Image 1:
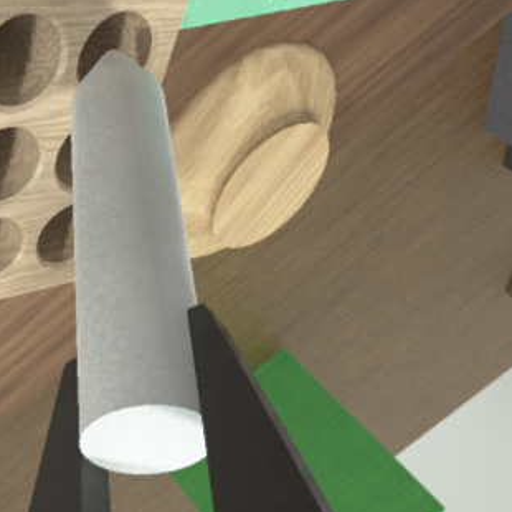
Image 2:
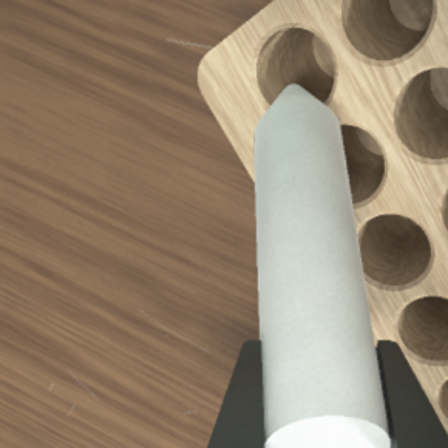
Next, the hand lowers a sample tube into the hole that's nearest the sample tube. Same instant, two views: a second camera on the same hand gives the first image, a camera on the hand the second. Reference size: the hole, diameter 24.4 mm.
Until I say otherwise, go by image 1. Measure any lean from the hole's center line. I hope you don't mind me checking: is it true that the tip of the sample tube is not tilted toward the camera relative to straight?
Yes
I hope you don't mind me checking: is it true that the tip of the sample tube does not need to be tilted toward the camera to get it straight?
No
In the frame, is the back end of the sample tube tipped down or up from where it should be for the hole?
down
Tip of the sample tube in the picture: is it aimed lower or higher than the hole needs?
higher
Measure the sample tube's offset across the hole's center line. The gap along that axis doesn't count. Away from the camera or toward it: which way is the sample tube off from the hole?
toward
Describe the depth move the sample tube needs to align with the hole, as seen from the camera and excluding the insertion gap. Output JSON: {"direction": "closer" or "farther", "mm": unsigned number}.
{"direction": "farther", "mm": 4.5}
